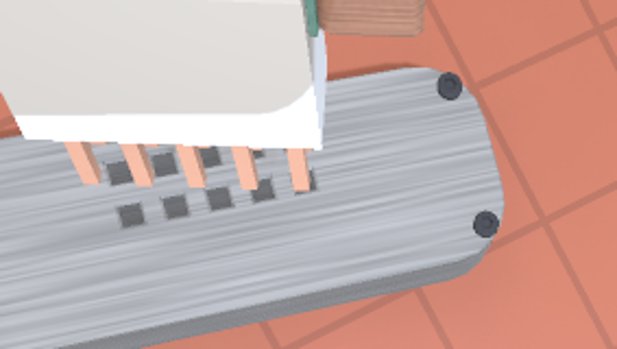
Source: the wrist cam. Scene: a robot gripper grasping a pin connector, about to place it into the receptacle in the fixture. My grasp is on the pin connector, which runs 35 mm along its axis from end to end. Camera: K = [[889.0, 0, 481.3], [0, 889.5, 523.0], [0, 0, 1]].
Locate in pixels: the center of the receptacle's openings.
[213, 176]
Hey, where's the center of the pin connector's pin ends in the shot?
[200, 162]
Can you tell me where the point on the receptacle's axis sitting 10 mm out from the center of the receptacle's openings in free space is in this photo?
[205, 152]
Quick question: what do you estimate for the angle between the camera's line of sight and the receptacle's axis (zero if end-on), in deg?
23
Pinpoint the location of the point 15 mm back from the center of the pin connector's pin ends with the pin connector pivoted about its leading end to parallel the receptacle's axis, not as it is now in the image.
[185, 116]
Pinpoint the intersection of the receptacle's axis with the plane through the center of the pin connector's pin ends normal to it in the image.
[193, 111]
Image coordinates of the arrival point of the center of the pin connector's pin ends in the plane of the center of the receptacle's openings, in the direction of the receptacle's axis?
[219, 219]
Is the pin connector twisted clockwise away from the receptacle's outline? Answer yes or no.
Yes
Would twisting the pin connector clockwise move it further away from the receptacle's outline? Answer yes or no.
Yes
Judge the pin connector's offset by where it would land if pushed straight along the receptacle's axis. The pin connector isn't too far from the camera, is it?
No, it isn't.
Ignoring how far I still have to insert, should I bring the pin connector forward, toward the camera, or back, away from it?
I should bring it back.
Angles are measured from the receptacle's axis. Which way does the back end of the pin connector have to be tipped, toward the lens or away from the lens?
Toward the lens
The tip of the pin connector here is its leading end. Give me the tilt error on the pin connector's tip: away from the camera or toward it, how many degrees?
Toward the camera, 22°
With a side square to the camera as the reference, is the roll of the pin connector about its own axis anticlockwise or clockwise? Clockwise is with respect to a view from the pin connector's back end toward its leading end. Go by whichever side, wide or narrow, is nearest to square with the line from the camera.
clockwise
